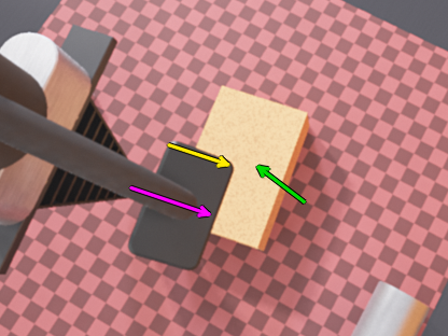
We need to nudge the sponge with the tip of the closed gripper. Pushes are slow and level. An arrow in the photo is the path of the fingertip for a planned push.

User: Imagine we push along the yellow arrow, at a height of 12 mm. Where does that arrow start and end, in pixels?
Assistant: From (169, 145) to (227, 164)

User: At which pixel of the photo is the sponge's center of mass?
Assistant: (242, 168)

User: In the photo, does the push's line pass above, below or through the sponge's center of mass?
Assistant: Through it

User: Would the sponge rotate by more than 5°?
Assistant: No
